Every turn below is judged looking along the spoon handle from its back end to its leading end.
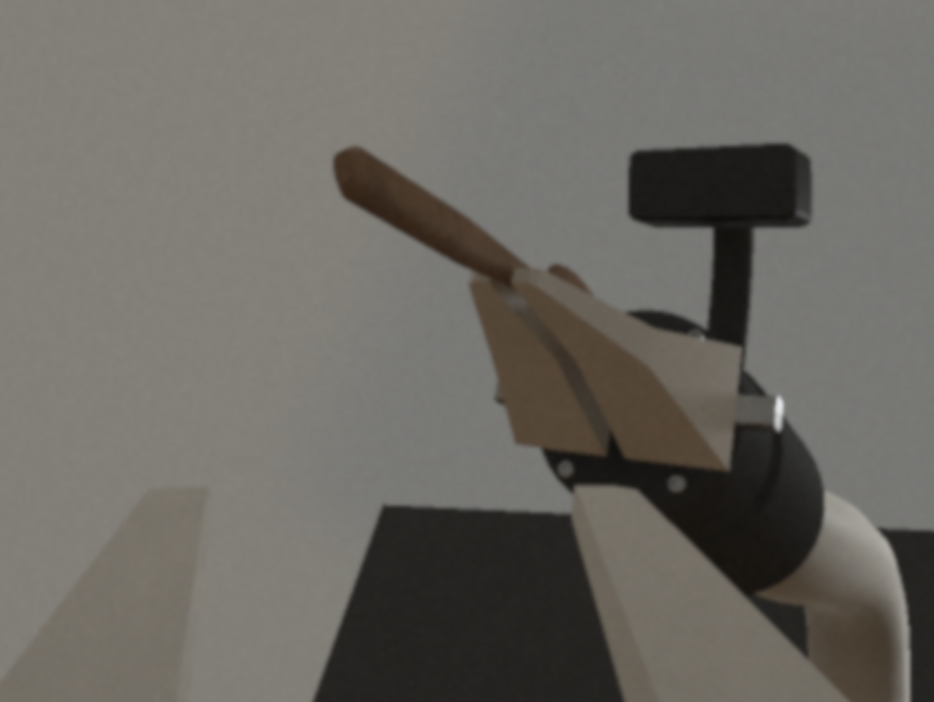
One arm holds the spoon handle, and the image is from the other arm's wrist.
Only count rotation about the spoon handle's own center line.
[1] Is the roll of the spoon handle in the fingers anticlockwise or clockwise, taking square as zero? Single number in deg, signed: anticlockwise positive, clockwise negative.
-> -21.5
